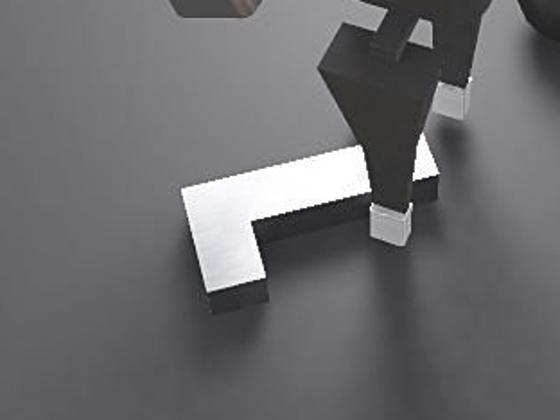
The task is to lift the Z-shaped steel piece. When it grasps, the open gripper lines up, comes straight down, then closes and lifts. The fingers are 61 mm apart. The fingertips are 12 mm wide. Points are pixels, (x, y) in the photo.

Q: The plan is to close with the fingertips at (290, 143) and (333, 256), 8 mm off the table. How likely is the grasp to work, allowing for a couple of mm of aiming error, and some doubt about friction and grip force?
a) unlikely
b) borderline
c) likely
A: c
